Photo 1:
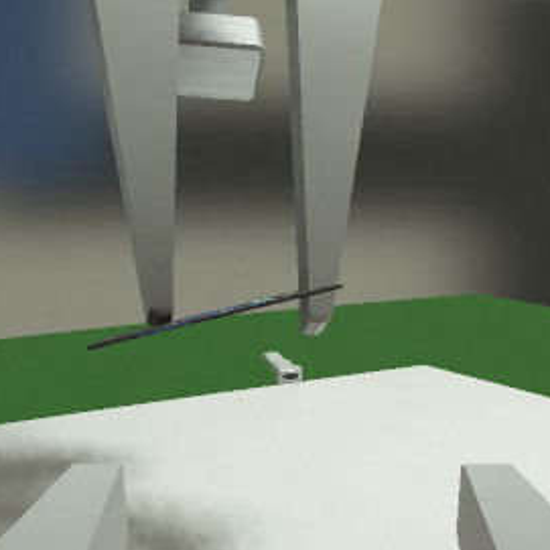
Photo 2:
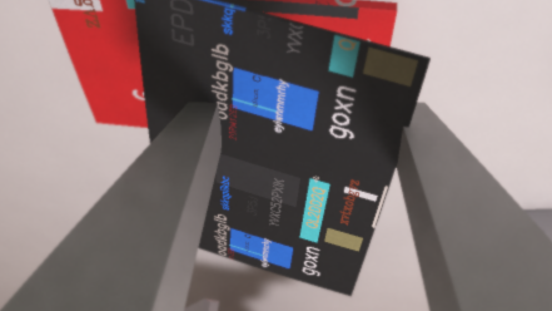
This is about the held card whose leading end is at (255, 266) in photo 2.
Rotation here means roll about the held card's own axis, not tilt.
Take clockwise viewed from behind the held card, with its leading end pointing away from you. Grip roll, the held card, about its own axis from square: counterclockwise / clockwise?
Clockwise
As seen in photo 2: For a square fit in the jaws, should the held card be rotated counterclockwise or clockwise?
Counterclockwise
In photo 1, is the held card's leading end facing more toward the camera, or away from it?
Toward
